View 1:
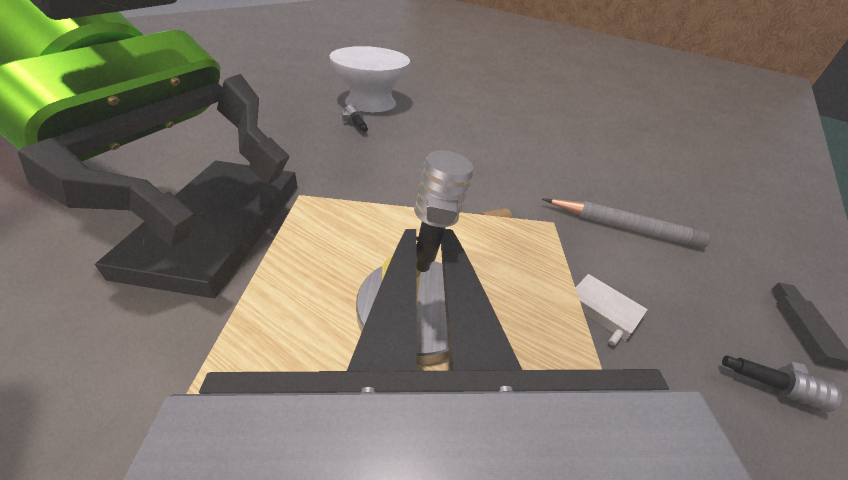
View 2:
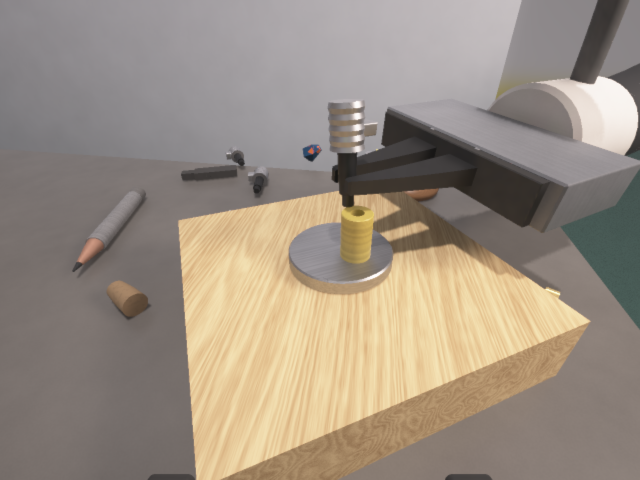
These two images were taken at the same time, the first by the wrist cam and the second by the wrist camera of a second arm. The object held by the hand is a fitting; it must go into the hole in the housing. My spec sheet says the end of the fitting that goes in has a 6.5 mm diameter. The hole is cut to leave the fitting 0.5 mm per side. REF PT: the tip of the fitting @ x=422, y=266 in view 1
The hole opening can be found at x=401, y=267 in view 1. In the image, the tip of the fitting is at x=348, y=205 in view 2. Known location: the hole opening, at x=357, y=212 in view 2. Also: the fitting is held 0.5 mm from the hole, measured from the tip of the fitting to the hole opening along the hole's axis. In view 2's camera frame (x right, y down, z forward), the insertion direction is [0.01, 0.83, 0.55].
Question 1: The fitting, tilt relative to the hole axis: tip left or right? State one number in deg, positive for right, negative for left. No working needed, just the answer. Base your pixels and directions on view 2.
3
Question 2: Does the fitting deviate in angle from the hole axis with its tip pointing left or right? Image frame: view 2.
Right
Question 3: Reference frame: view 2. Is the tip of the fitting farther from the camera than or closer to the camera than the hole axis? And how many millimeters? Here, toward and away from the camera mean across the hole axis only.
Farther, 7.1 mm
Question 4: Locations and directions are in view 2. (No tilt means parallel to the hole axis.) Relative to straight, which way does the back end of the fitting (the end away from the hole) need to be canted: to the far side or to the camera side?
Camera side
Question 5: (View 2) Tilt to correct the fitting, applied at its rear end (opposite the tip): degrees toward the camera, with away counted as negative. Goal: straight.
5°
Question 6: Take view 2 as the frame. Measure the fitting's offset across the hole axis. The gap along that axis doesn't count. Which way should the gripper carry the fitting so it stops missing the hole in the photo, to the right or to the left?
It should carry it to the right.
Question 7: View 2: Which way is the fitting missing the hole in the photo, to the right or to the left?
It's missing it to the left.
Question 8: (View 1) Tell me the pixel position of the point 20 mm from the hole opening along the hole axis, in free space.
x=404, y=231
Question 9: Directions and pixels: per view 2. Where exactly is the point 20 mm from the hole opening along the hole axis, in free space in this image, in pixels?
x=359, y=175
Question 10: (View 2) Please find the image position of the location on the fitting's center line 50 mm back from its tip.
x=346, y=103
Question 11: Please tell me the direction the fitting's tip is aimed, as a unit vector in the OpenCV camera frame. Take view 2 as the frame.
[0.06, 0.88, 0.47]
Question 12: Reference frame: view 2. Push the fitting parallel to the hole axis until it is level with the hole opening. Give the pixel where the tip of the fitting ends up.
x=348, y=205
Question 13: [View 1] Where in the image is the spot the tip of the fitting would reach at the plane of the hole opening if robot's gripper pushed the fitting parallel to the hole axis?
x=422, y=267
